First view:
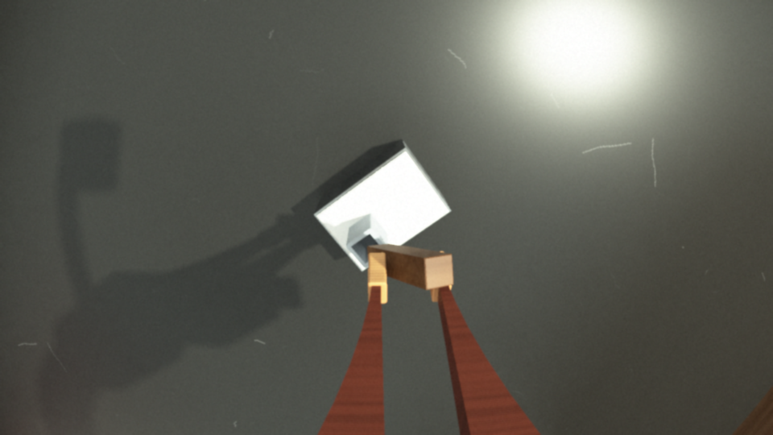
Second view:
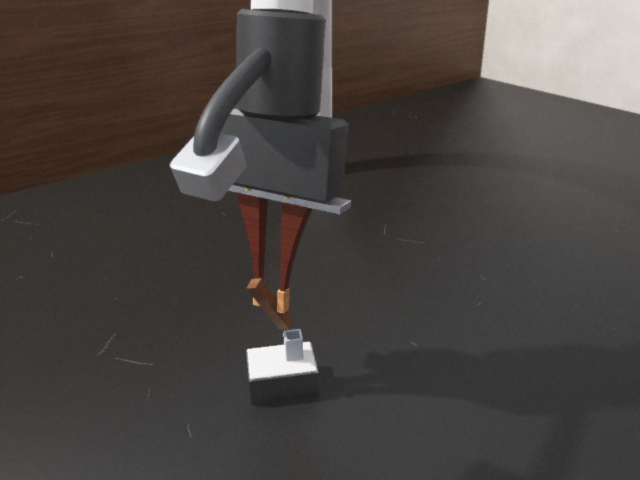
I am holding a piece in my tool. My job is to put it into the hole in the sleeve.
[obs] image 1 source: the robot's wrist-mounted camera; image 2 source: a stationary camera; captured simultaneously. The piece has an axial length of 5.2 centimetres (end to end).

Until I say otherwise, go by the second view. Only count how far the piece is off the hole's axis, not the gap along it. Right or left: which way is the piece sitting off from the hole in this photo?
left
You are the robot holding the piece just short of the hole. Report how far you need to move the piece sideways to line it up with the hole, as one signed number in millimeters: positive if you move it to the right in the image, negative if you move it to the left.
+4.8 mm
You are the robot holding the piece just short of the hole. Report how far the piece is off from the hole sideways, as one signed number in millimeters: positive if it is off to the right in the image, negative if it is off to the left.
-4.8 mm
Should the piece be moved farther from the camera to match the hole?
No
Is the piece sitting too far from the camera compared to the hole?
Yes
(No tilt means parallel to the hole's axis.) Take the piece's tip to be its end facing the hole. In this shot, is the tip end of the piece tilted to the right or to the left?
It's tilted to the right.
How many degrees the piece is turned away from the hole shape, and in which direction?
36° clockwise
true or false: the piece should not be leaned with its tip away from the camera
true
